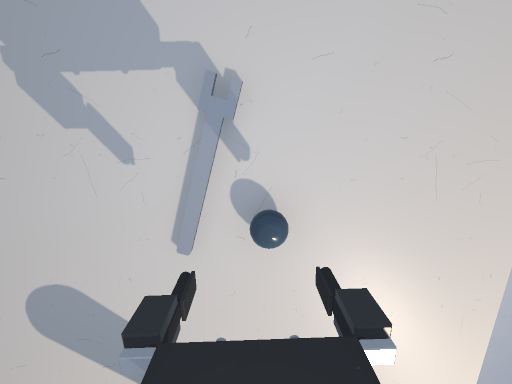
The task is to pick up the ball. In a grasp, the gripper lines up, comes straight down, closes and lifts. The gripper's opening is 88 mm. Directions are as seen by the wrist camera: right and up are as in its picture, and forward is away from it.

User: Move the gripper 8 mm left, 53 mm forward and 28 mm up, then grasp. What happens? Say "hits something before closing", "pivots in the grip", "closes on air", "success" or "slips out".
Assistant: success

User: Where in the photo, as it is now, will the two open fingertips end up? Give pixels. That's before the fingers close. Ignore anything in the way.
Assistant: [200, 230] and [293, 227]

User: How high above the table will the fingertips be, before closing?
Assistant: 19 mm

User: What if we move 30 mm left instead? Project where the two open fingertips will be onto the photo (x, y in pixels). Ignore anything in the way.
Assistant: [154, 279] and [274, 275]

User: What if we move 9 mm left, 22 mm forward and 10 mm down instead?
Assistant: [191, 281] and [298, 278]

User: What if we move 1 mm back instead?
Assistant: [195, 279] and [315, 275]

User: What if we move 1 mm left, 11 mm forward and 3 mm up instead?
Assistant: [198, 270] and [311, 266]

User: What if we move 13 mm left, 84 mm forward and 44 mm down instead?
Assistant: [202, 293] and [284, 290]

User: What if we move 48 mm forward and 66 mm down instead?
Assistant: [208, 332] and [303, 329]

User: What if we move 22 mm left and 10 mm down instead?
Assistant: [166, 293] and [286, 289]
